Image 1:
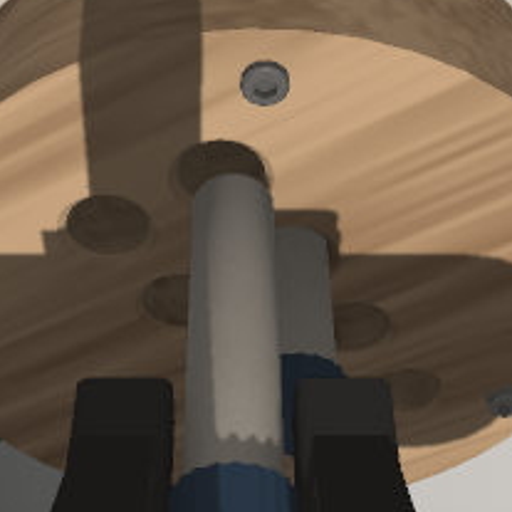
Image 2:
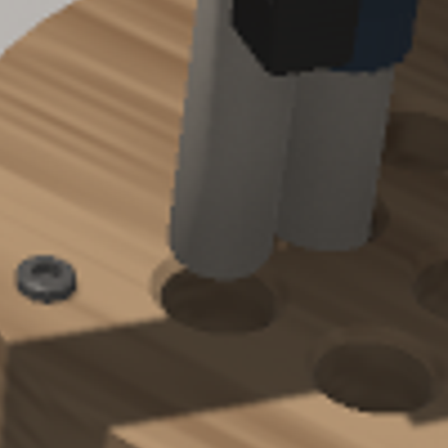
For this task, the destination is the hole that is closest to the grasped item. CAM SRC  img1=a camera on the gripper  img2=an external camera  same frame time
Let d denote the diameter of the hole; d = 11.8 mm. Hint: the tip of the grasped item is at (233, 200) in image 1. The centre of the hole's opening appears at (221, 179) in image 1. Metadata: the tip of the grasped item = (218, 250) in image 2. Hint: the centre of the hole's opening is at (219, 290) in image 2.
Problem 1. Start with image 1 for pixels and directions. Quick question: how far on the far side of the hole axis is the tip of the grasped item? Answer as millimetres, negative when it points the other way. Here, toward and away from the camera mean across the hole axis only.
0
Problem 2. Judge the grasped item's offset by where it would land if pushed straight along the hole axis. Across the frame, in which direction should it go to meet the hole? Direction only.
left
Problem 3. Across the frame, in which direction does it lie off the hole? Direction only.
right
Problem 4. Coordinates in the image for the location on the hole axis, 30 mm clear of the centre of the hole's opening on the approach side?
(218, 359)
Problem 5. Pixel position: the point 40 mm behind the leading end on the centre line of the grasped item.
(233, 466)
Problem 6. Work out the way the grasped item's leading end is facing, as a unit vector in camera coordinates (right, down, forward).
[-0.01, -0.66, 0.75]
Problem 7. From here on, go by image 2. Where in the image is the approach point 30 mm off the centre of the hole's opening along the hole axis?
(253, 44)
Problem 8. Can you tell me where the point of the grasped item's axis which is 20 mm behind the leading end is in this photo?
(240, 86)
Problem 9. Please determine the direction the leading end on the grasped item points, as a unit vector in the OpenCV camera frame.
[-0.10, 0.85, 0.52]
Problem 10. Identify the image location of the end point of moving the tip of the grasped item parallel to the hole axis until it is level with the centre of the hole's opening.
(214, 281)
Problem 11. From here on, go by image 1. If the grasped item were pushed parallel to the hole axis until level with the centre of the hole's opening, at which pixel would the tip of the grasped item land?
(233, 180)
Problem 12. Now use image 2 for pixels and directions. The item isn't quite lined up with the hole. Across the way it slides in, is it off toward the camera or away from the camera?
away
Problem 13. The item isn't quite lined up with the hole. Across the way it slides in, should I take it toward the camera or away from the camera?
toward
